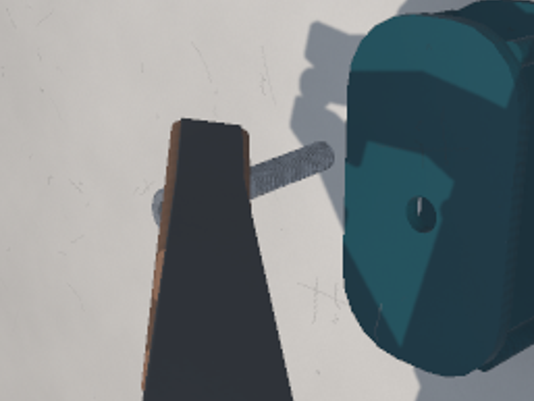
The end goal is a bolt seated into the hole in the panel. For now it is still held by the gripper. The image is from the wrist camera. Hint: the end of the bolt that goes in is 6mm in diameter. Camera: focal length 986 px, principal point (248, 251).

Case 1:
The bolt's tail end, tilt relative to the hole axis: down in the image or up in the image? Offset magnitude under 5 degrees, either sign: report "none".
none
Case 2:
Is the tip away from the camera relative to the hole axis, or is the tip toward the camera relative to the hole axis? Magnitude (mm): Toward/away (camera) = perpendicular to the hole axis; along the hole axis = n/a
Away, 12.8 mm
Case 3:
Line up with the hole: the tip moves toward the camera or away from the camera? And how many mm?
Toward, 12.8 mm
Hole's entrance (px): (421, 214)
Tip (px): (324, 154)
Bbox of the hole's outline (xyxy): [405, 195, 436, 233]
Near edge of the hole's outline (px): (435, 210)
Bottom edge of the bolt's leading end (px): (329, 168)
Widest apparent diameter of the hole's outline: 38 px
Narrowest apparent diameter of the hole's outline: 29 px
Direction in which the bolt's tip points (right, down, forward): [0.71, -0.31, 0.63]
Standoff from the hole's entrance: 7.1 mm
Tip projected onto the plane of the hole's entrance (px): (348, 147)
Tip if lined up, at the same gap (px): (397, 223)
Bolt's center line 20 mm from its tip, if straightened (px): (251, 176)
